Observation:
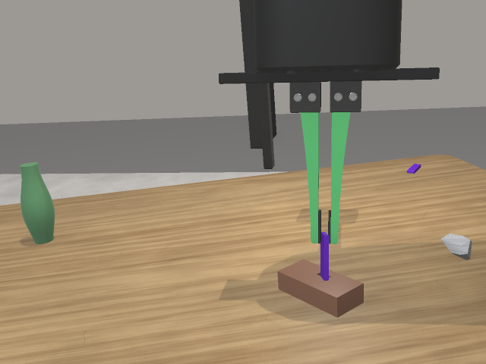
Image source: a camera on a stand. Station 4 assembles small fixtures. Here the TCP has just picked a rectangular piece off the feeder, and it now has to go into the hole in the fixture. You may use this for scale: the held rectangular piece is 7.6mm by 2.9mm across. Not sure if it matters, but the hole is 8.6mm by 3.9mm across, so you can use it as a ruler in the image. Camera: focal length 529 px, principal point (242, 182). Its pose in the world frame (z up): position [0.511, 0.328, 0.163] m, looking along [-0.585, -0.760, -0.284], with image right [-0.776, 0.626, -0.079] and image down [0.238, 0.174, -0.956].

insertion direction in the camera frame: [0.08, 0.96, 0.28]
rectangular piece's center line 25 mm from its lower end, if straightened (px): (323, 240)

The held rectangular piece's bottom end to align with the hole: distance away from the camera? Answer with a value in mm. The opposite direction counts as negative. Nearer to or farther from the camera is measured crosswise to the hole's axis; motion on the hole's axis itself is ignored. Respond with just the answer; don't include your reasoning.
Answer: 5.1

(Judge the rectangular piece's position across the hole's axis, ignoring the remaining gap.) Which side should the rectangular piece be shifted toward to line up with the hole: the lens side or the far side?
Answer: the far side

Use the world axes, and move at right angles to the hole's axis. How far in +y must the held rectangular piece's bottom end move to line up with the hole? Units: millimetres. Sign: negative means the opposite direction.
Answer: -3.7

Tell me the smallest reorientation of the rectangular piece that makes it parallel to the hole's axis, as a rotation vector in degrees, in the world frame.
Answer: [-2, 6, 0]

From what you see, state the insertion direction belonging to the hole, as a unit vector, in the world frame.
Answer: [0.00, 0.00, -1.00]

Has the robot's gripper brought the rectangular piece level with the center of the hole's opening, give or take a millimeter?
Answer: yes

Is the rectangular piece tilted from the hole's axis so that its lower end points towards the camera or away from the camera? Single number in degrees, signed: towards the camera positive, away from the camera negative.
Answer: 6
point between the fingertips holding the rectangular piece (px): (324, 242)
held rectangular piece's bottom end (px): (324, 278)

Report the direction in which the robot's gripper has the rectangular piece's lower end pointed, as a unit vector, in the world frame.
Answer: [0.10, 0.04, -0.99]
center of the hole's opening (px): (323, 275)

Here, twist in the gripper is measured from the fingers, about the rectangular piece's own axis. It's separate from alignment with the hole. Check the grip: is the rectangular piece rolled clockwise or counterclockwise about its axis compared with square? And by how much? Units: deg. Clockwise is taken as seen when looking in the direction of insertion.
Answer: Can't tell exactly from this view: somewhere between 14° counterclockwise and 51° counterclockwise. A closer look or another angle would help.

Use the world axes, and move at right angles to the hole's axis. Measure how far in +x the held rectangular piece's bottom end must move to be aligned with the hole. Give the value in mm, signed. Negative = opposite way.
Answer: -3.5
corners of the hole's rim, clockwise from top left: (316, 274), (320, 272), (331, 276), (327, 278)

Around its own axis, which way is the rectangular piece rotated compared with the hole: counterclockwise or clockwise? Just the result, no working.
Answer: clockwise
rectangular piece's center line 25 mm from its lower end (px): (324, 238)
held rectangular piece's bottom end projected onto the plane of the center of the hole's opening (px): (324, 279)
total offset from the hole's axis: 5.1 mm
